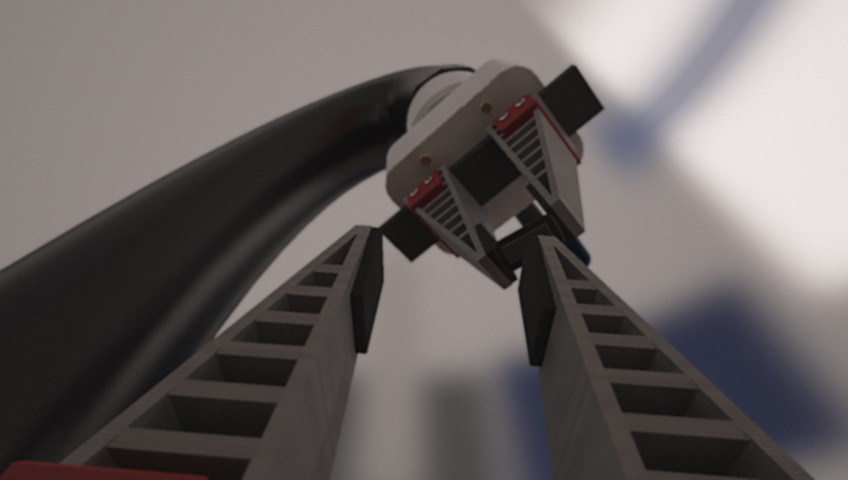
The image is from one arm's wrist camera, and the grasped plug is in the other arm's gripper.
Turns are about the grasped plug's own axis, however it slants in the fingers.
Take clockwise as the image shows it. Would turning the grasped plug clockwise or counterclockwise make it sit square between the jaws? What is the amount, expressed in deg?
Counterclockwise, 8 degrees
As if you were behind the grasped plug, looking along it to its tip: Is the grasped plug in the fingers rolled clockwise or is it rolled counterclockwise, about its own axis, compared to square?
Counterclockwise
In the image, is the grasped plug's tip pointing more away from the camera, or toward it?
Toward
